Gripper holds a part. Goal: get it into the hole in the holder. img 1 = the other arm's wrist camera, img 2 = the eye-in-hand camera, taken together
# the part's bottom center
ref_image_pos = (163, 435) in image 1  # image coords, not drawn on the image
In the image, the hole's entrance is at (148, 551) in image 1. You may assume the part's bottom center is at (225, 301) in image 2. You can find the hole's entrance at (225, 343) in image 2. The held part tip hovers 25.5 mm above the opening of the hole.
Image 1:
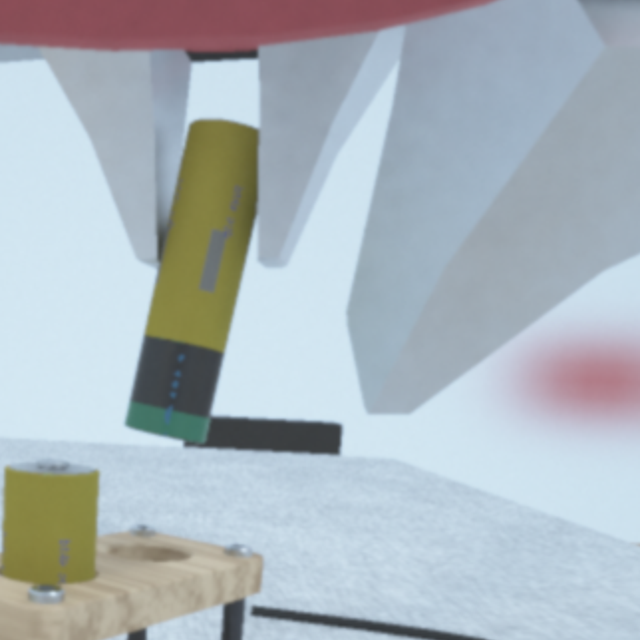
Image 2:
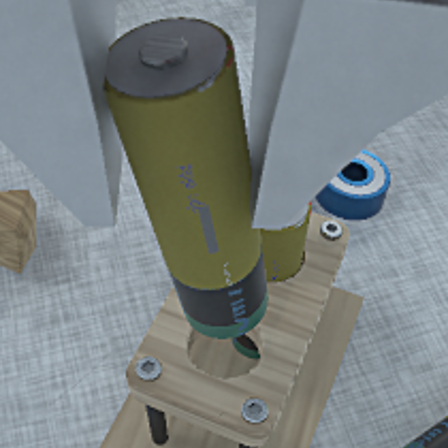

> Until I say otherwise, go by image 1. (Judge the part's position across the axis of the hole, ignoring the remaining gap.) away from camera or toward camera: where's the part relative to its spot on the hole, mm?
away from camera, 4.0 mm
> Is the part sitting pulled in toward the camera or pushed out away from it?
Pushed out away from the camera, 4.0 mm.
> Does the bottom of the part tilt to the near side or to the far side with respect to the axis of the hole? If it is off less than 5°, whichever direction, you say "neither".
neither
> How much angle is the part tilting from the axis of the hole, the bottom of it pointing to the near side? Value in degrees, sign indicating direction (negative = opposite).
1.7
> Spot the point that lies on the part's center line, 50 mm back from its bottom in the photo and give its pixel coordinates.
(215, 205)
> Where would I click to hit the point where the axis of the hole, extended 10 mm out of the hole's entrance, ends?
(151, 507)
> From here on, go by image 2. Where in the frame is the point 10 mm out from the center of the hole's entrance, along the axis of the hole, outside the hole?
(226, 322)
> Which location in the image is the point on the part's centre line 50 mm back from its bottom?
(184, 133)
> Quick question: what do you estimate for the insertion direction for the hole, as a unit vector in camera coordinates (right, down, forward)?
[0.02, 0.56, 0.83]
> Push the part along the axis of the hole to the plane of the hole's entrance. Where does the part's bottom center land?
(222, 358)
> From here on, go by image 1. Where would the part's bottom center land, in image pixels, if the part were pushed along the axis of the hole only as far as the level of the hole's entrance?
(157, 548)
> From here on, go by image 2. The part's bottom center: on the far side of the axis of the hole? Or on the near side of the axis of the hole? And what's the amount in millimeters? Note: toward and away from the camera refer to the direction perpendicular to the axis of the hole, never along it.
near side, 4.4 mm
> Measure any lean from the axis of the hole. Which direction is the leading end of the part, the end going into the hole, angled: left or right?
right
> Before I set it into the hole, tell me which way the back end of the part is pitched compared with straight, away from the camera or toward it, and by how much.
Toward the camera by 4.4°
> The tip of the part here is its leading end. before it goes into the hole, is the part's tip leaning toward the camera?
no
